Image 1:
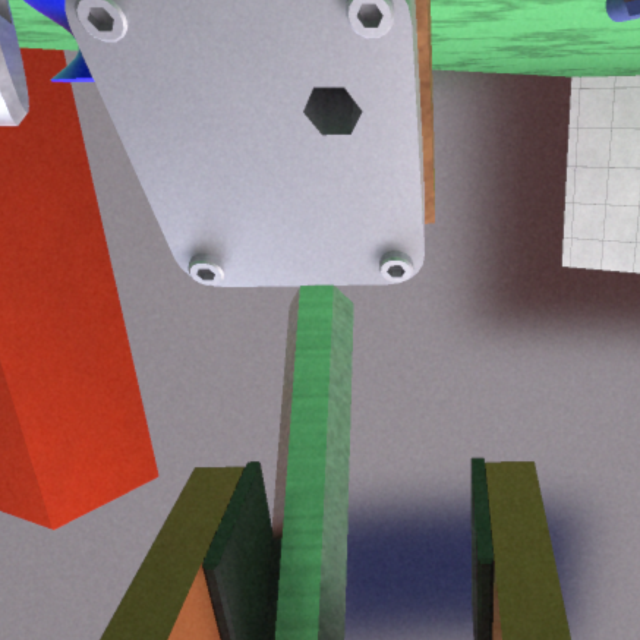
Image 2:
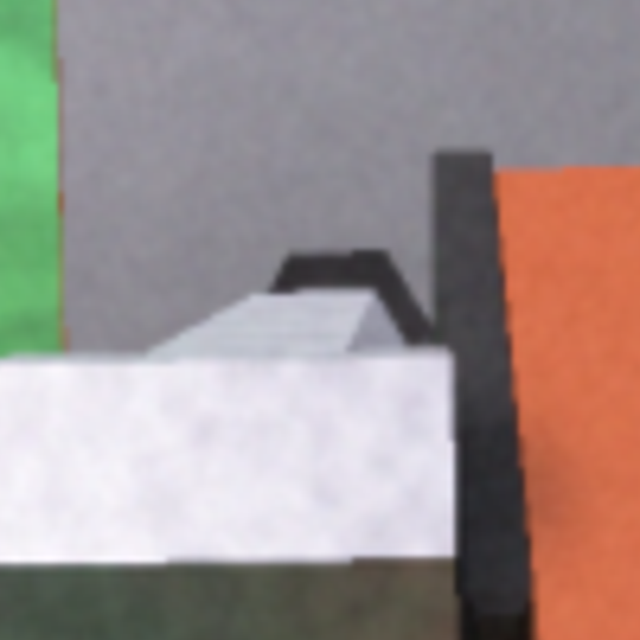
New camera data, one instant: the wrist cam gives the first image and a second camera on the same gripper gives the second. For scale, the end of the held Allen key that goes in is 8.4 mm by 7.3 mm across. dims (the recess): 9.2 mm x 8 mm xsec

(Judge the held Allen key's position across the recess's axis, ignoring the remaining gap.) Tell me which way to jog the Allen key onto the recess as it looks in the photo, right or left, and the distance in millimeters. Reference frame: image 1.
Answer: Left, 0.8 millimeters
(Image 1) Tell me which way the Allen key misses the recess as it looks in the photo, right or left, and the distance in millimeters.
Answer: Right, 0.8 millimeters
